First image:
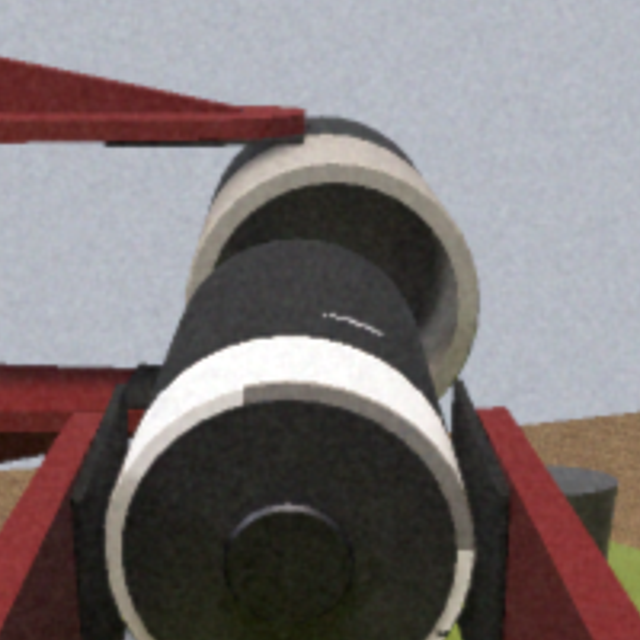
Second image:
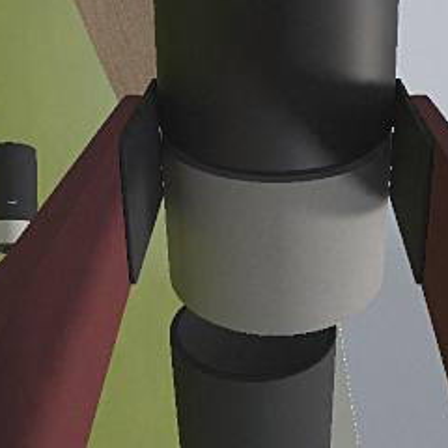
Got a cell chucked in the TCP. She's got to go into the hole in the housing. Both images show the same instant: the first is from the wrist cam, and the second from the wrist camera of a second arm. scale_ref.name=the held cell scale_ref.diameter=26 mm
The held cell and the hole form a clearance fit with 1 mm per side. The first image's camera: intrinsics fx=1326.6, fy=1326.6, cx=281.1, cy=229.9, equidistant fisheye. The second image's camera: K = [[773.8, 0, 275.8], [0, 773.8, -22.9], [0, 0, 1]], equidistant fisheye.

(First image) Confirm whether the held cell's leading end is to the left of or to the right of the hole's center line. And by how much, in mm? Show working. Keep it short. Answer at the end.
Leading end at (297, 359), hole at (333, 307)
Gap along the axis ≈ 8.1 mm
Pushed straight in, it lands at (296, 339)
Its miss has a component of 36.3 px left
Scale that way ≈ 9.03 px/mm
Offset = 36.3 / 9.03 = 4.0 mm
Answer: left, 4.0 mm
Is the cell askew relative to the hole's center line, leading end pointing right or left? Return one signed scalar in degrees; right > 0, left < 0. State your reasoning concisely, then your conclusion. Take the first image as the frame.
Leading end at (297, 359)
50 mm back along its center line: (288, 559)
If it were straight, that would be at (304, 558)
The difference has a component of 15.6 px left
At about 14.47 px/mm, that's 15.6 / 14.47 = 1.1 mm
Its back end leans asin(1.1 / 50) = 1° that way, so its leading end points right
Answer: 1
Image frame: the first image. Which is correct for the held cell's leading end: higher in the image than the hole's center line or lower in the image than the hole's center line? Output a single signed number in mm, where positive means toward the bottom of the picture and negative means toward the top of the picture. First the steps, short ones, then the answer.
Leading end at (297, 359), hole at (333, 307)
Gap along the axis ≈ 8.1 mm
Pushed straight in, it lands at (296, 339)
Its miss has a component of 31.9 px toward the bottom of the picture
Scale that way ≈ 8.74 px/mm
Offset = 31.9 / 8.74 = 3.6 mm
Answer: 3.6
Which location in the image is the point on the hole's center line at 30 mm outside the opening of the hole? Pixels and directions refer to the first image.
(345, 388)
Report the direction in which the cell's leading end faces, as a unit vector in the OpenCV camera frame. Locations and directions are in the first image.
[0.02, -0.18, 0.98]
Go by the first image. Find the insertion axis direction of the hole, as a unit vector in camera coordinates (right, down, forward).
[0.00, -0.18, 0.98]
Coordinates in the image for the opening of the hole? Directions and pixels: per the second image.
(276, 271)
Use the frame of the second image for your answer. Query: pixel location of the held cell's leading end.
(253, 326)
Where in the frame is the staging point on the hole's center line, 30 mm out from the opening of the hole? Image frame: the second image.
(276, 406)
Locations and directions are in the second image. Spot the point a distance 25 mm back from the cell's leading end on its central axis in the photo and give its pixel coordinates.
(255, 436)
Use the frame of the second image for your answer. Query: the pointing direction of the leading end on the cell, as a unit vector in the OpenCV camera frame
[0.00, -0.98, -0.20]
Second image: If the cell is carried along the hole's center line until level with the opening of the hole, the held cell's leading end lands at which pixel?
(252, 286)
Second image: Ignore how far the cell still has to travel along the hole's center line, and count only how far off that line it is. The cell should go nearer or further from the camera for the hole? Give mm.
Further, 4.0 mm.
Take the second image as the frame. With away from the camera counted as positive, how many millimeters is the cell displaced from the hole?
-4.0 mm
